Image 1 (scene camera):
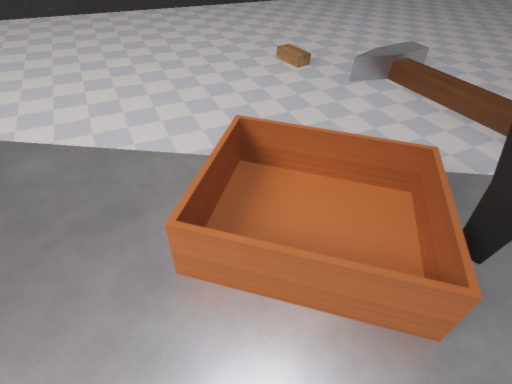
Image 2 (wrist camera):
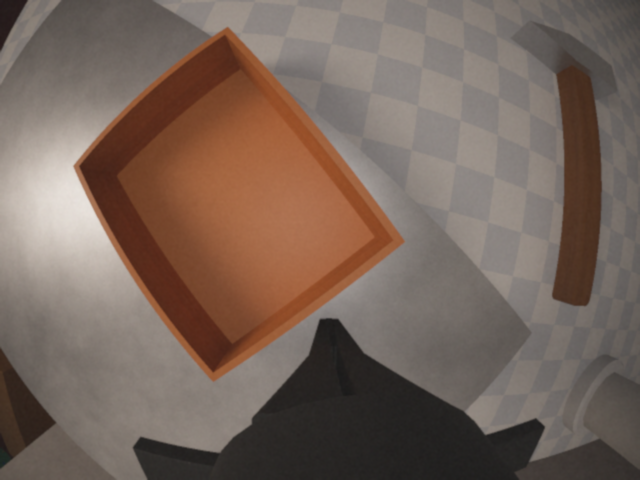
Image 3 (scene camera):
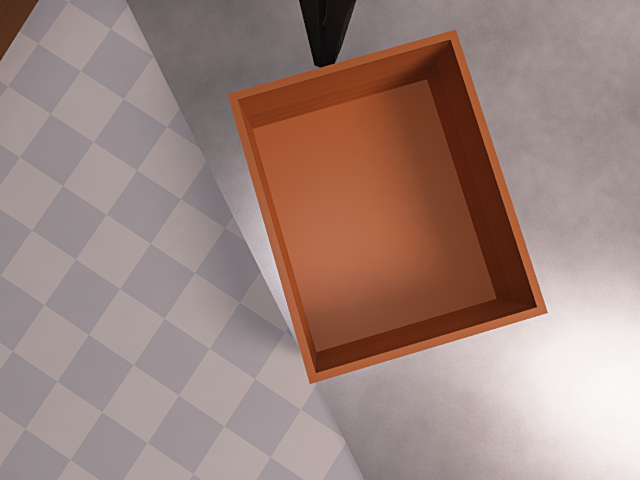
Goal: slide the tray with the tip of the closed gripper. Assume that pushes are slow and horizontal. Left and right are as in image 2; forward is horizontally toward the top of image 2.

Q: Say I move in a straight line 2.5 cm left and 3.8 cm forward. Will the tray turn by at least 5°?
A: No
